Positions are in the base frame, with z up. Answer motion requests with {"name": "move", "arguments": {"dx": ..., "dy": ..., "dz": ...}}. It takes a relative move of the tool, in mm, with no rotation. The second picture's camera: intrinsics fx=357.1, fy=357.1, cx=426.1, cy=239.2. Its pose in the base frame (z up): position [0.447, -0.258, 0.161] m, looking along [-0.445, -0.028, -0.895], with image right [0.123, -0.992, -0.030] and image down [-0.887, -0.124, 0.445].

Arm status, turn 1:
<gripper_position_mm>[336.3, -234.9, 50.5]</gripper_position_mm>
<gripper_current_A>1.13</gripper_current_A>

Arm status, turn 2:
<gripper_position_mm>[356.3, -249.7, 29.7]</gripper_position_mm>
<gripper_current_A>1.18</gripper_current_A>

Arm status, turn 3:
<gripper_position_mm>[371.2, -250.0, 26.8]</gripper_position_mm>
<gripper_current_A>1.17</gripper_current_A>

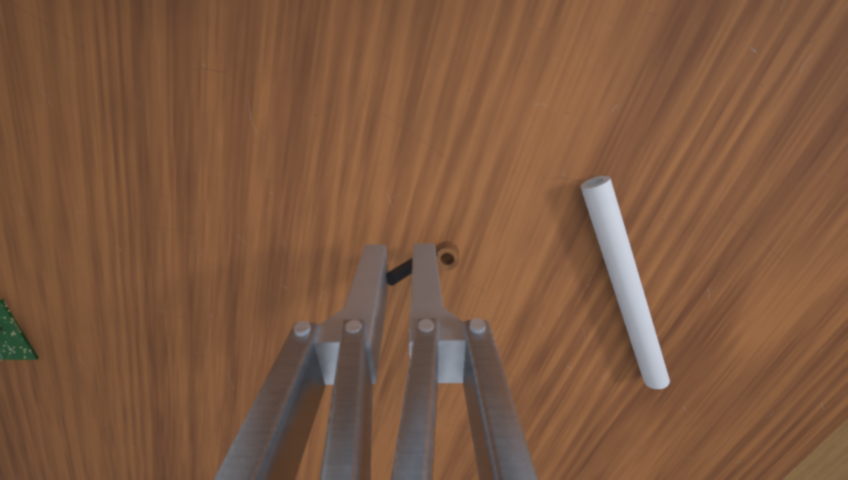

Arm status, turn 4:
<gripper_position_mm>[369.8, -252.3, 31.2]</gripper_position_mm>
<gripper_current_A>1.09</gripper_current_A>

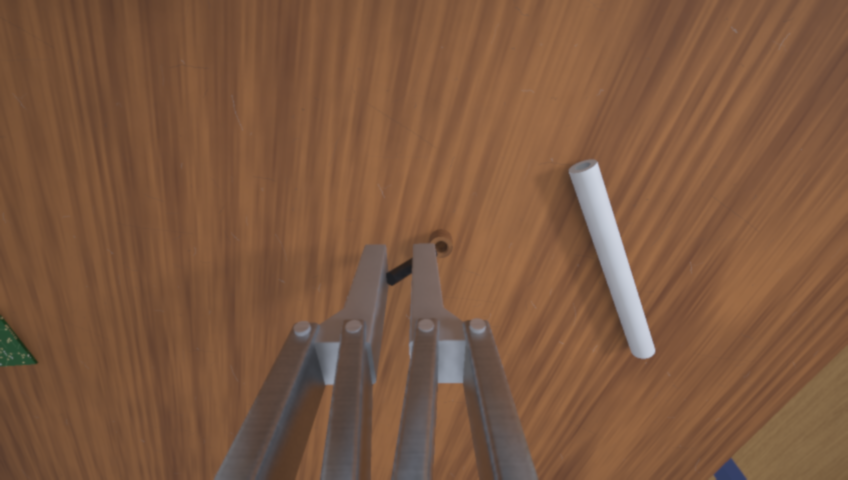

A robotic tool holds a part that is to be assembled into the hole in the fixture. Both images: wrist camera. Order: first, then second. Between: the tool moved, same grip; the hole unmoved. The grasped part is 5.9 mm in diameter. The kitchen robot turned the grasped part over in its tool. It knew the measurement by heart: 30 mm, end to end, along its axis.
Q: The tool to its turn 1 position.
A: {"name": "move", "arguments": {"dx": -33.5, "dy": 17.4, "dz": 19.3}}
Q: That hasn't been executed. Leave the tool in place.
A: {"name": "move", "arguments": {"dx": 0.0, "dy": 0.0, "dz": 0.0}}
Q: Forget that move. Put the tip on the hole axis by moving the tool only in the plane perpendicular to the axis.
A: {"name": "move", "arguments": {"dx": -0.3, "dy": -4.2, "dz": 0.0}}
